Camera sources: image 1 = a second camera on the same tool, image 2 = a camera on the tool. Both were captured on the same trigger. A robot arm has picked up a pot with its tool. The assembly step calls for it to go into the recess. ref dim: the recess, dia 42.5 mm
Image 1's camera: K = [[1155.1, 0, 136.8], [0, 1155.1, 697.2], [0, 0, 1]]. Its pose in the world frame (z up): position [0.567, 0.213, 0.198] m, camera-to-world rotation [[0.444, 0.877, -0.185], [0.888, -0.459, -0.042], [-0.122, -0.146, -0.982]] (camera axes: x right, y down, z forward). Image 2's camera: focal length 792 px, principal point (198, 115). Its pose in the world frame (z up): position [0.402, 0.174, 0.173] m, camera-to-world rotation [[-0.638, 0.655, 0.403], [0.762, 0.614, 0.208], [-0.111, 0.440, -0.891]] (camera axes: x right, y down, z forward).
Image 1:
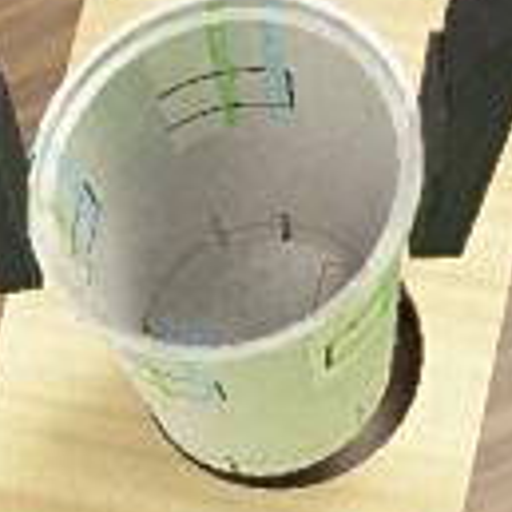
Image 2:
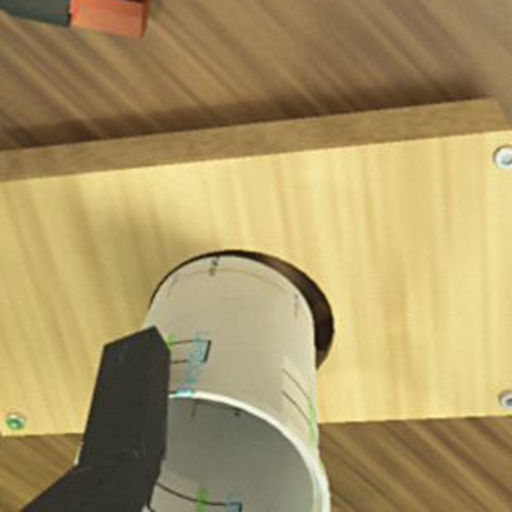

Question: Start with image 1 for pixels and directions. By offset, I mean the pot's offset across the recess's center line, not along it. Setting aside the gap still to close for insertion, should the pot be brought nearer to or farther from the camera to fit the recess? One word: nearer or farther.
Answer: farther

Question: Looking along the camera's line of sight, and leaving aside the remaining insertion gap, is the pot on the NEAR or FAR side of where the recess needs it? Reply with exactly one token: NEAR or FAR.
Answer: NEAR

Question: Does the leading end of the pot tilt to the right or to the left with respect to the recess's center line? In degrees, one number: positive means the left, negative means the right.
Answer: -6

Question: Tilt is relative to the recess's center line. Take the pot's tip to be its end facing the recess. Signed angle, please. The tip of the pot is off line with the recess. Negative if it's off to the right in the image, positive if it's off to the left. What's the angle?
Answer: -6°
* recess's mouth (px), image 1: (279, 353)
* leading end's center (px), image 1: (266, 355)
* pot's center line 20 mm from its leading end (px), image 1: (249, 290)
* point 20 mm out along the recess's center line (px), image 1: (279, 287)
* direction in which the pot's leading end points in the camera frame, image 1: [0.22, 0.14, 0.97]
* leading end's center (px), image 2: (230, 327)
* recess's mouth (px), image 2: (240, 326)
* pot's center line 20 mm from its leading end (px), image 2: (219, 388)
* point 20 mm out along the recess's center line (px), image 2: (234, 392)
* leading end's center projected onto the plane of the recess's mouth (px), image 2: (231, 321)
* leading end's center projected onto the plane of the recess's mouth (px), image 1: (266, 362)
